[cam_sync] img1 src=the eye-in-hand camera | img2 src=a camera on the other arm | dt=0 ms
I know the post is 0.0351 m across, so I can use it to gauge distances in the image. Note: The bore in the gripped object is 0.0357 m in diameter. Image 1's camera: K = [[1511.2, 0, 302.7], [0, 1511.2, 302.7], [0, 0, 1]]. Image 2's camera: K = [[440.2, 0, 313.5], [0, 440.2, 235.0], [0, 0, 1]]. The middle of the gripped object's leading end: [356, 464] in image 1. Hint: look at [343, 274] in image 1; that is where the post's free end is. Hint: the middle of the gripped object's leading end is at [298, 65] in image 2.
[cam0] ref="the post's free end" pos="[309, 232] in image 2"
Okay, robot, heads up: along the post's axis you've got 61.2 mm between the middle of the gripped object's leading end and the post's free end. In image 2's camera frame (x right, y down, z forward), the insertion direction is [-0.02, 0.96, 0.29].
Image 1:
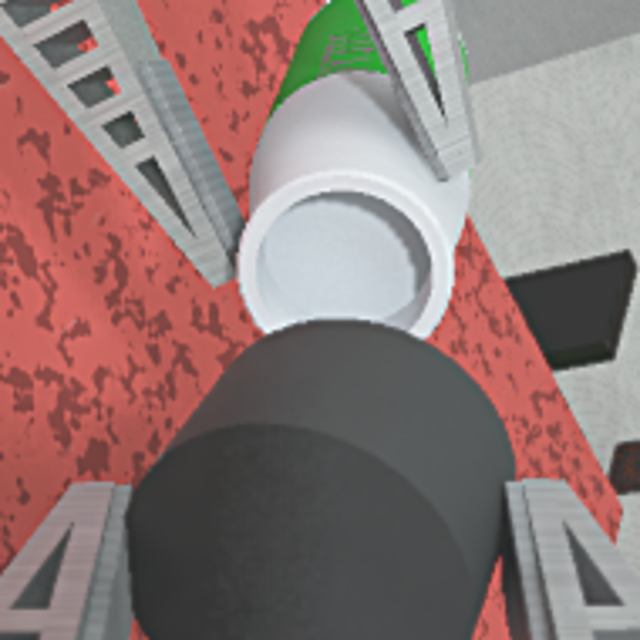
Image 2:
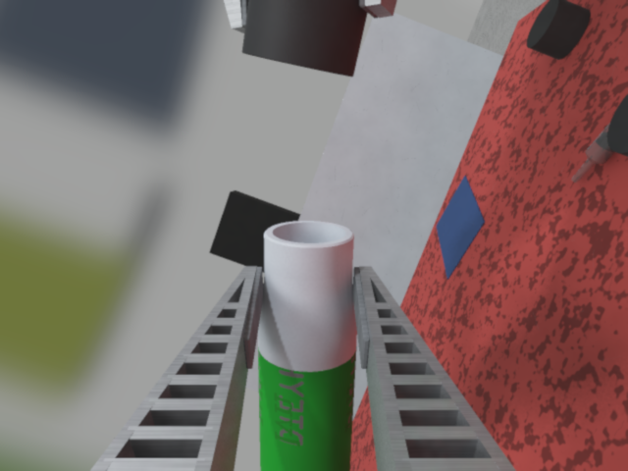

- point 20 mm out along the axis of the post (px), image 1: [334, 325]
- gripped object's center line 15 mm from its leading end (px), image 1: [323, 528]
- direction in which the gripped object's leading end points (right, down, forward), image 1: [0.29, -0.39, 0.87]
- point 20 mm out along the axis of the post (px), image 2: [310, 181]
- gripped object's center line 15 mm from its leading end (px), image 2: [306, 19]
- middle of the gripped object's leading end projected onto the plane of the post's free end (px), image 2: [296, 229]
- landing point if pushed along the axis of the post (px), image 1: [379, 277]
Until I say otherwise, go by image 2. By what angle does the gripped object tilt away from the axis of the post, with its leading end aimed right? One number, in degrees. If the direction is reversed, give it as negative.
-10
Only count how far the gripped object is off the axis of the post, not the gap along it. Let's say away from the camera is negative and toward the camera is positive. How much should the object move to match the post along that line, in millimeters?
+2.9 mm
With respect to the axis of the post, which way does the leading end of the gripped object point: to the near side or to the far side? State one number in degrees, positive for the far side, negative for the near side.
5
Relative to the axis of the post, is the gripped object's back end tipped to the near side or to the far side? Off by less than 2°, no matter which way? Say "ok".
near side
